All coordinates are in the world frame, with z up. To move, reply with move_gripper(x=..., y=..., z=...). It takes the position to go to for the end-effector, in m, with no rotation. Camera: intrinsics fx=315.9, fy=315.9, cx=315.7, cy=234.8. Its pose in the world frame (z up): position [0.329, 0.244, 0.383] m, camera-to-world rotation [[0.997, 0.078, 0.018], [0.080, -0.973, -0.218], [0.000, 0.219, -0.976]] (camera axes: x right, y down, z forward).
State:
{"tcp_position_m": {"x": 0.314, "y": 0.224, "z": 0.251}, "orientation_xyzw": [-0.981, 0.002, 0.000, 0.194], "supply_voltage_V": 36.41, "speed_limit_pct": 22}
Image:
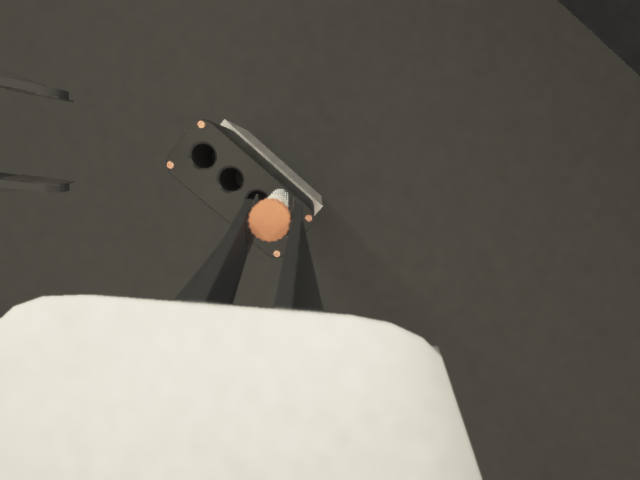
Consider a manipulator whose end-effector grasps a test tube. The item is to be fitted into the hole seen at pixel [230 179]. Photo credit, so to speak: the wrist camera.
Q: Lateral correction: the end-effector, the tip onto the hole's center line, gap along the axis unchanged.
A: move_gripper(x=0.280, y=0.233, z=0.251)
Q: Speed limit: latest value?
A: 22%
